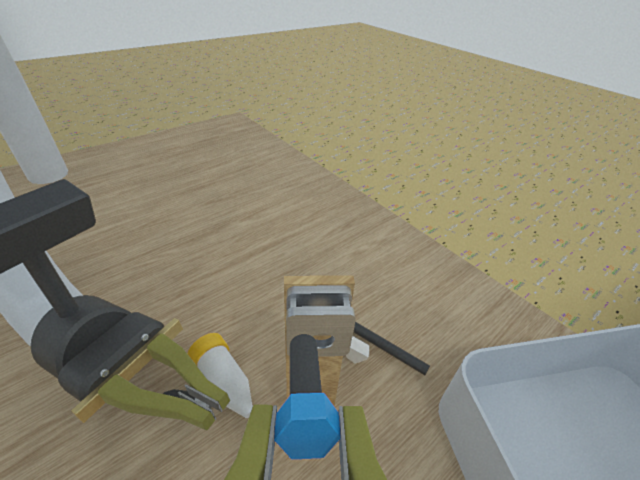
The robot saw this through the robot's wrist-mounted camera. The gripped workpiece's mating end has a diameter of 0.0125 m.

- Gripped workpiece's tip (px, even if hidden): (303, 343)
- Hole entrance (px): (322, 341)
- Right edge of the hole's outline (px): (334, 340)
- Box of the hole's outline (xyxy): [309, 334, 334, 348]
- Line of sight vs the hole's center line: 57°
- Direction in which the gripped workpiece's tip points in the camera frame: [-0.08, -0.40, 0.91]
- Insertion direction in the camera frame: [-0.06, -0.66, 0.75]
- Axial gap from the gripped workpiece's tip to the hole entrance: 14.5 mm
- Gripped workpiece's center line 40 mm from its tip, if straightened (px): (305, 436)
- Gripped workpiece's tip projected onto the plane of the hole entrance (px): (302, 317)

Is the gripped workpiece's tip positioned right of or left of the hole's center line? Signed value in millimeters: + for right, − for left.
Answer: -9.3

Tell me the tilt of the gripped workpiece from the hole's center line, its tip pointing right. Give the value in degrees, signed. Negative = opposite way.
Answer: -2

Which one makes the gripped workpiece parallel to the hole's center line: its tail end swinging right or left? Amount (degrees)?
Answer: Left, 2°

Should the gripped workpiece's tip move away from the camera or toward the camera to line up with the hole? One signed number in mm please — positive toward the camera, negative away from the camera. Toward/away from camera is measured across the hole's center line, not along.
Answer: -21.3

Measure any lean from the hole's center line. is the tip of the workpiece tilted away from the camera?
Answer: yes
